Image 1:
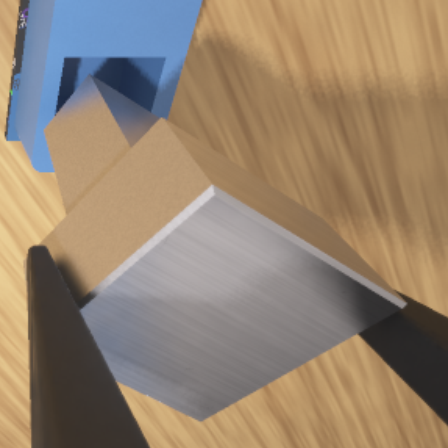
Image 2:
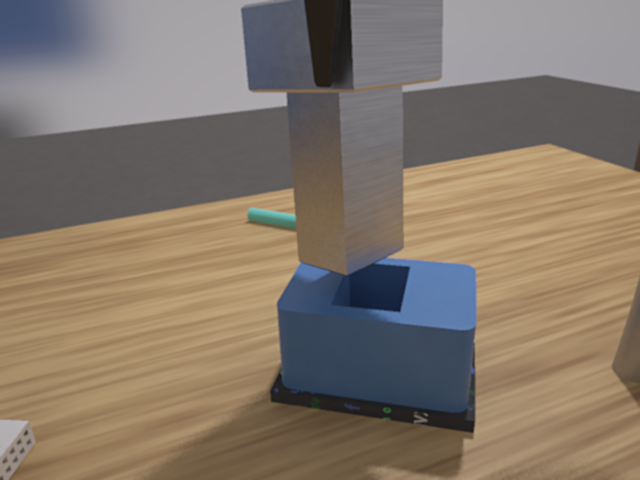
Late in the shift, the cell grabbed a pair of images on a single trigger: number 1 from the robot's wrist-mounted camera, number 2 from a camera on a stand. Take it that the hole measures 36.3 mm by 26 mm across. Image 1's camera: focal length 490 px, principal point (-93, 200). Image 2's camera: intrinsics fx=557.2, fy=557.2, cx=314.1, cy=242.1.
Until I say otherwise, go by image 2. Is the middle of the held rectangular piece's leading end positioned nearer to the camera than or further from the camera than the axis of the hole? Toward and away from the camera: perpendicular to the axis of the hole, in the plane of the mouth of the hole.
further

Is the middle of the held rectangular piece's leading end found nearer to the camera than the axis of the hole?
no

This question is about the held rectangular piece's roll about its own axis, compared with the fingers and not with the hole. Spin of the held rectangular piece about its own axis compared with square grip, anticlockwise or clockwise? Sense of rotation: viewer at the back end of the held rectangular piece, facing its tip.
clockwise

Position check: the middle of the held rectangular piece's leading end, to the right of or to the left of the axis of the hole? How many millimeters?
8.2 mm left

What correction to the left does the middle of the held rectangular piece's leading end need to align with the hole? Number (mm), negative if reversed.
-8.2

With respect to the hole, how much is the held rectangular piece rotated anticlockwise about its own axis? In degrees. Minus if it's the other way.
-29

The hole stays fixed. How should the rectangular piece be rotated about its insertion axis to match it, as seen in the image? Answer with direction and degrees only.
counterclockwise 29 degrees

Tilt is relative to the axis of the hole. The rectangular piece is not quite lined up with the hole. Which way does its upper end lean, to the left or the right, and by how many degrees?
To the left, 2°

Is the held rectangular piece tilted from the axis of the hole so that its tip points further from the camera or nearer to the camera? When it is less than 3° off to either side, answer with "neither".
nearer

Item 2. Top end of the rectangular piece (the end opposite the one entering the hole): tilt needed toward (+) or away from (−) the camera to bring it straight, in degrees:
7°
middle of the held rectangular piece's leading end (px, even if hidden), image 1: (104, 125)
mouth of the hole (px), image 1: (107, 92)
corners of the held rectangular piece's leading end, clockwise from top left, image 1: (89, 77), (162, 123), (117, 168), (47, 127)
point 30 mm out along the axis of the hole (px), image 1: (140, 124)
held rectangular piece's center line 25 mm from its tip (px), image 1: (121, 159)
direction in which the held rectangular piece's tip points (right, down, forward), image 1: [0.11, -0.56, 0.82]
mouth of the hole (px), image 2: (372, 284)
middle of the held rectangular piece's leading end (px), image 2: (352, 257)
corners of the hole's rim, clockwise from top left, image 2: (349, 261), (410, 266), (400, 312), (330, 305)
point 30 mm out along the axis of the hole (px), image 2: (373, 214)
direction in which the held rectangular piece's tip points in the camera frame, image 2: [0.06, 0.95, 0.32]
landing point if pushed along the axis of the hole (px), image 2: (352, 279)
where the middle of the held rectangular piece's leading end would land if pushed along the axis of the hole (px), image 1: (95, 115)
